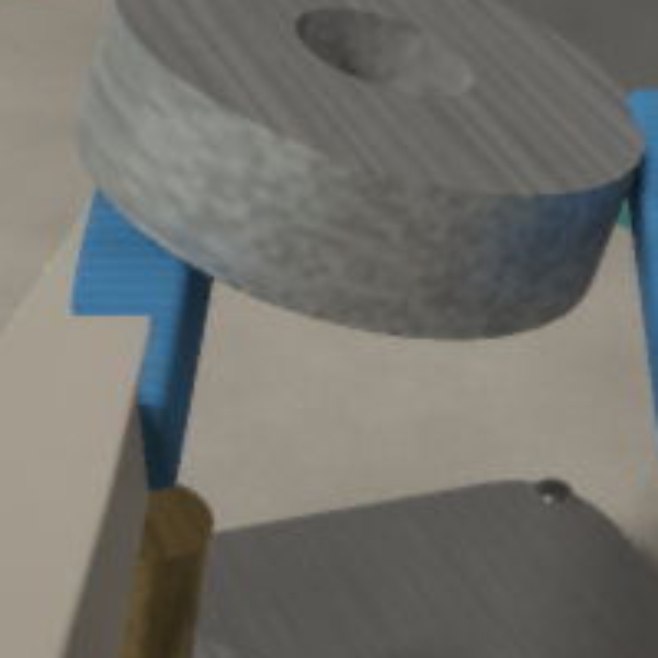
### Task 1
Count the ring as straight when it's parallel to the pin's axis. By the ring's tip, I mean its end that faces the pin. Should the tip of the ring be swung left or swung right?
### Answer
It should be swung right.
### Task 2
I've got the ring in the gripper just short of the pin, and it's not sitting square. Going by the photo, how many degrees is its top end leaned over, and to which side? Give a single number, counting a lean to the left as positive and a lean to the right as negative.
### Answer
-8°
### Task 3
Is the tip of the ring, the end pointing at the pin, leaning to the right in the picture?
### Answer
No
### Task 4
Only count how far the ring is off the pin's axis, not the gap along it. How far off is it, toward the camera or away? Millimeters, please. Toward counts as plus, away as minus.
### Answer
+0.9 mm
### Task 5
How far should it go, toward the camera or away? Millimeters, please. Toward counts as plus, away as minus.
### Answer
-0.9 mm
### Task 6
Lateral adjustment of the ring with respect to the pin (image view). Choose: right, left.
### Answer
Left
